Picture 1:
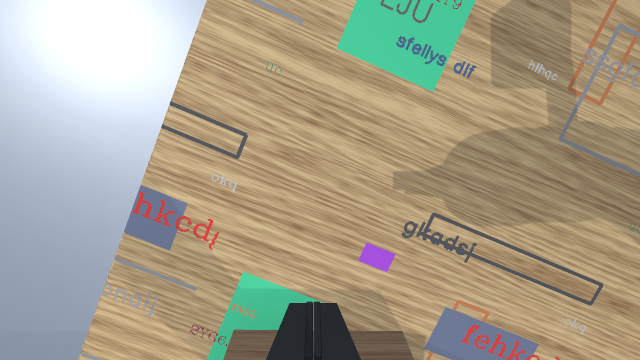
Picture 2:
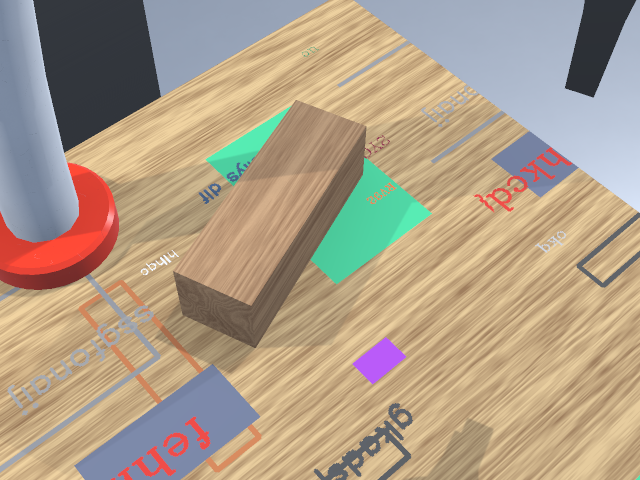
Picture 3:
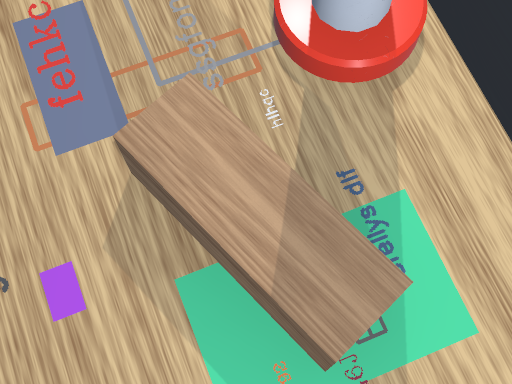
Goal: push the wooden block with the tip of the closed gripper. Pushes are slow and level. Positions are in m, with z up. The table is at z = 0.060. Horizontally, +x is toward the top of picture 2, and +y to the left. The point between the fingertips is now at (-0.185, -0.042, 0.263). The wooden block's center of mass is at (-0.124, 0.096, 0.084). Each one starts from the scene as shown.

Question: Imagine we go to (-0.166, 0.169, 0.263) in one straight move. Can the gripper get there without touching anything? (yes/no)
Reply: yes

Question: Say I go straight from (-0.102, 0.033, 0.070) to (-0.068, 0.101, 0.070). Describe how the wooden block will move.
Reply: It slides, and turns counterclockwise by about 40° (seen from above).

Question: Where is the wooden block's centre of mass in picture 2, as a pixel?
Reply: (276, 218)

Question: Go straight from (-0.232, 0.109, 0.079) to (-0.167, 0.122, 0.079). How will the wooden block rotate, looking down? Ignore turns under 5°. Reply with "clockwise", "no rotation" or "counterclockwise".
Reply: clockwise

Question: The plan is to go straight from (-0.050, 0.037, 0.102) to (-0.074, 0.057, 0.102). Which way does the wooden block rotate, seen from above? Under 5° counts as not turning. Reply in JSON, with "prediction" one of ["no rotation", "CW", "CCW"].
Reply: {"prediction": "no rotation"}

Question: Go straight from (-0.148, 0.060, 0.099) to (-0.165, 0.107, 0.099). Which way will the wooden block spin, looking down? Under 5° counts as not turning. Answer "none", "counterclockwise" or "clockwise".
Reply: clockwise

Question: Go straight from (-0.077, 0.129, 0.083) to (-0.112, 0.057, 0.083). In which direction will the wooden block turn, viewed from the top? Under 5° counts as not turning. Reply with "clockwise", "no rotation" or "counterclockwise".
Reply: clockwise

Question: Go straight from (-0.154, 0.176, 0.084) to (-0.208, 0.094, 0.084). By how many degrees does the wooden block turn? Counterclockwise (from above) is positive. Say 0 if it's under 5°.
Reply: 37

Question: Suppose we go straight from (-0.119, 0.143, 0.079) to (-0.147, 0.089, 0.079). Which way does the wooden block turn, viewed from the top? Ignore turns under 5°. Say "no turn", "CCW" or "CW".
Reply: CCW

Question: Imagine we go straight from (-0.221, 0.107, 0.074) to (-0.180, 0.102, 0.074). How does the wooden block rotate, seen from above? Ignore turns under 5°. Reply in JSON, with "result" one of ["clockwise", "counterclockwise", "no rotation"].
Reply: {"result": "no rotation"}

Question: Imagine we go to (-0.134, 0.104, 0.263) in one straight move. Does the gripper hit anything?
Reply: No

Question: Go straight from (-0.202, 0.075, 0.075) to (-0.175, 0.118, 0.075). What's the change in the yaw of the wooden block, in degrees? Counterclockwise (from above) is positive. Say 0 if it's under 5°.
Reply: -17
